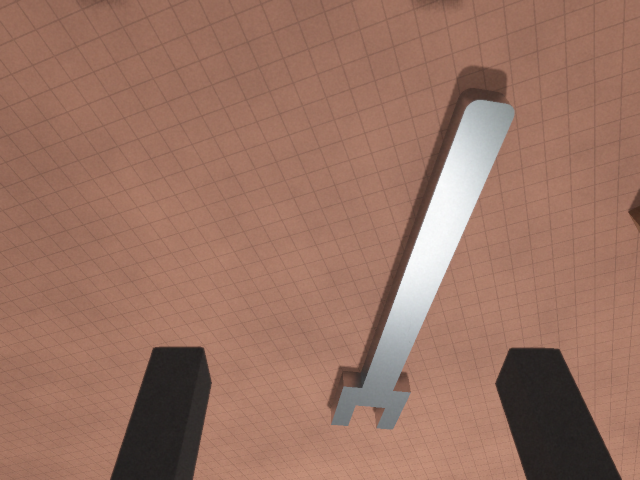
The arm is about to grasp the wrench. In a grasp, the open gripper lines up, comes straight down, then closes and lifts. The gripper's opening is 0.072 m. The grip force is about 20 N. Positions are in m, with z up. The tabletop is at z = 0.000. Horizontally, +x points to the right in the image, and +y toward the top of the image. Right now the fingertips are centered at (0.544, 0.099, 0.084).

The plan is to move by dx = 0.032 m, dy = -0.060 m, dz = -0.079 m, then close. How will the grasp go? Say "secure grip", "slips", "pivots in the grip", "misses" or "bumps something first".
secure grip

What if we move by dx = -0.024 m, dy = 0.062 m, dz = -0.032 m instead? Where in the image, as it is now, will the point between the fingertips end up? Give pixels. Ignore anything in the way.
(248, 65)

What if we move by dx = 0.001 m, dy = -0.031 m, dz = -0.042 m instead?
(347, 315)

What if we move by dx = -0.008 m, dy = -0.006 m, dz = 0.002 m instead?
(322, 381)

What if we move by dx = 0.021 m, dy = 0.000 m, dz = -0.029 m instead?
(422, 278)

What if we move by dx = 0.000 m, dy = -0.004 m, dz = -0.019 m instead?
(350, 314)

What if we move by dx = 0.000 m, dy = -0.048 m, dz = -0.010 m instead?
(346, 424)

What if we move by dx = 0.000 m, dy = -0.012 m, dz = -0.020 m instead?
(349, 330)

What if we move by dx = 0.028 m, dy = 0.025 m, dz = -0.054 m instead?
(441, 159)
